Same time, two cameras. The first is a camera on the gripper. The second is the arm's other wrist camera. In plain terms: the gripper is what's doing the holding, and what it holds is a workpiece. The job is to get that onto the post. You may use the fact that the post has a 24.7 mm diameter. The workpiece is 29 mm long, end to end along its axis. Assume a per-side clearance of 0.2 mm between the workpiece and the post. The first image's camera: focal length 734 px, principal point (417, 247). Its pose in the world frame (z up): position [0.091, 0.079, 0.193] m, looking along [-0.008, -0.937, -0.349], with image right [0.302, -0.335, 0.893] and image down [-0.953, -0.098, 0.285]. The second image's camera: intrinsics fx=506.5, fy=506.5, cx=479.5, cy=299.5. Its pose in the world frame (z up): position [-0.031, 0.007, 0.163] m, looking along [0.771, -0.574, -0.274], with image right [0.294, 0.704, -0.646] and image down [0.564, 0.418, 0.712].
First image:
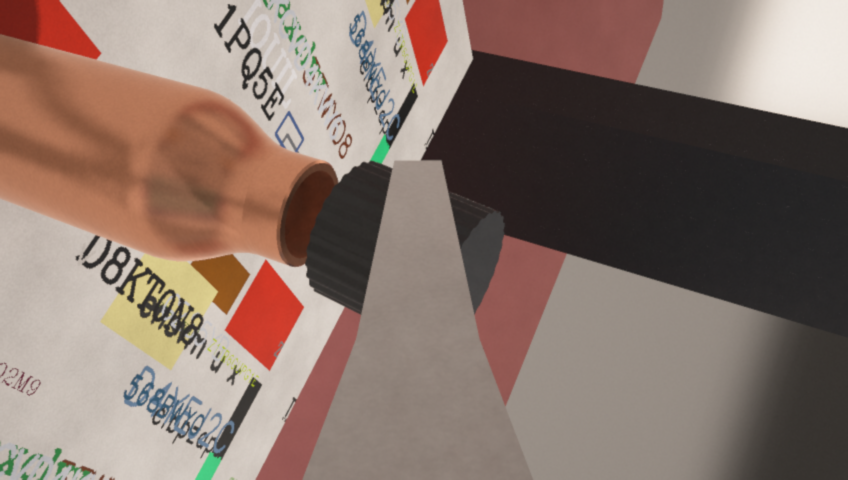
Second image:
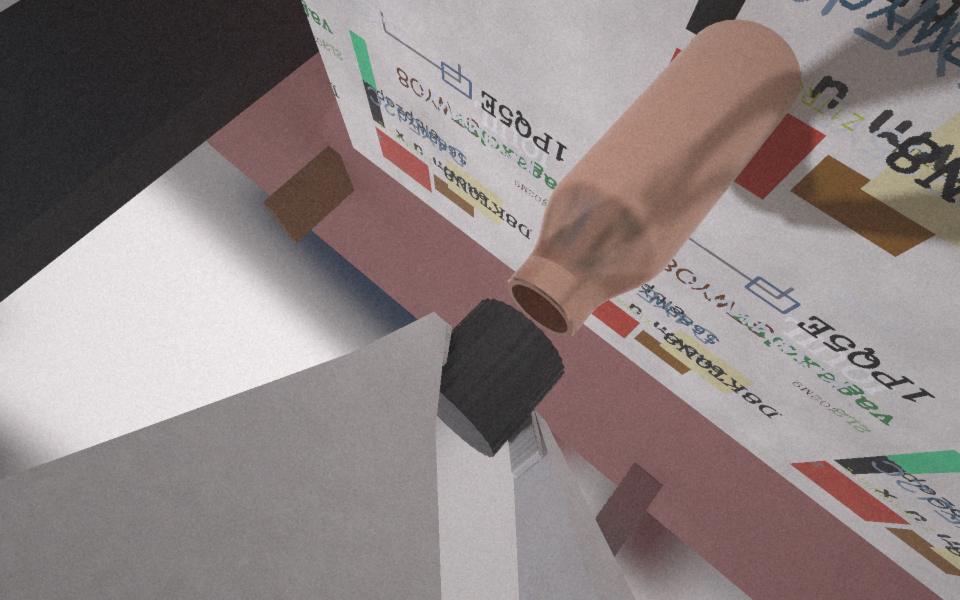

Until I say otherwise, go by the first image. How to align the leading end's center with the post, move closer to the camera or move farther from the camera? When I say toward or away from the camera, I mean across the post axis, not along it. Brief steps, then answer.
The first image: leading end at (349, 228), post at (311, 214)
The second image: leading end at (520, 339), post at (539, 309)
Let g be the gap along the axis, d the offset away from the first image's camera, and s the offset downward in the first image
s ≈ 0.3 mm
In the first image it looks 8.6 mm out along the axis: 0.87 g + 0.49 d = 8.6
In the second image it looks 1.5 mm across the axis (right is positive): -0.87 d - 0.5 s = 1.5
Solving: g = 11.0 mm, d = -1.9 mm
Answer: farther

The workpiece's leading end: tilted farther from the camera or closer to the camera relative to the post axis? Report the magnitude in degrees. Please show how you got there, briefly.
If it were straight, the workpiece would be seen about 64° from end-on
It's seen about 64° from end-on
Its tail end leans 64 - 64 = 0°
Answer: 0°

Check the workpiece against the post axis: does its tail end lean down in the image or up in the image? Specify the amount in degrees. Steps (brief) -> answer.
Leading end at (349, 228)
20 mm back along its center line: (430, 264)
If it were straight, that would be at (433, 255)
The difference has a component of 10.1 px down in the image
At about 4.89 px/mm, that's 10.1 / 4.89 = 2.1 mm
Its tail end leans asin(2.1 / 20) = 6° that way, so its leading end points up in the image
Answer: down, 6°
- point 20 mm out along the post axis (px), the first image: (390, 240)
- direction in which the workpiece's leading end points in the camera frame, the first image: [-0.85, -0.38, 0.36]
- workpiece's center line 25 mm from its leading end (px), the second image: (459, 404)
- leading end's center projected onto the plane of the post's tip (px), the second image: (544, 311)
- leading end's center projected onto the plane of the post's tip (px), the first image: (306, 214)
